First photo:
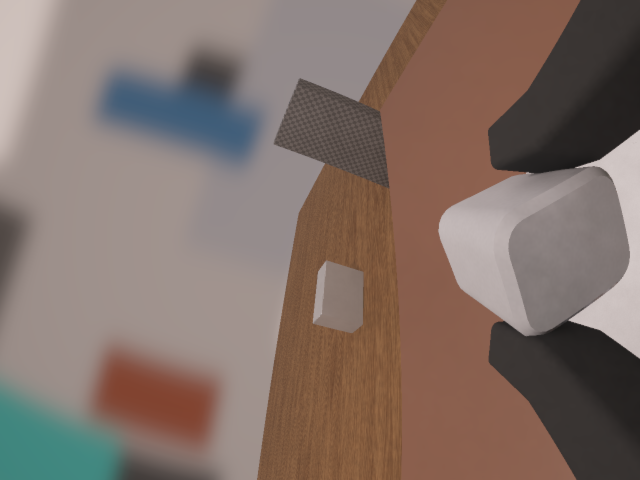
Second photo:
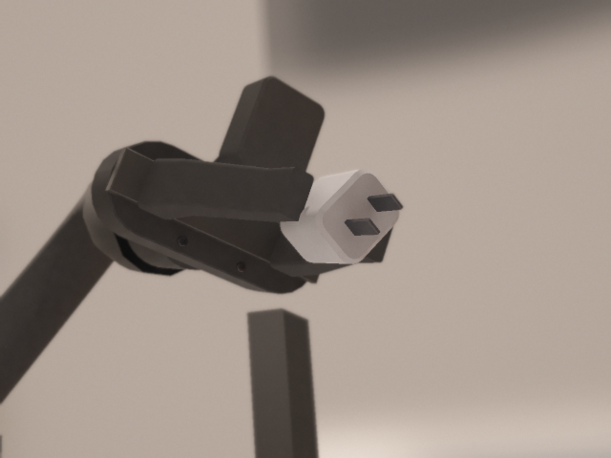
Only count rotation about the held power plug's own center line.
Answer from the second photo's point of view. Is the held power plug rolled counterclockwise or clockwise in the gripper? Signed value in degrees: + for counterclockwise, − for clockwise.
-25
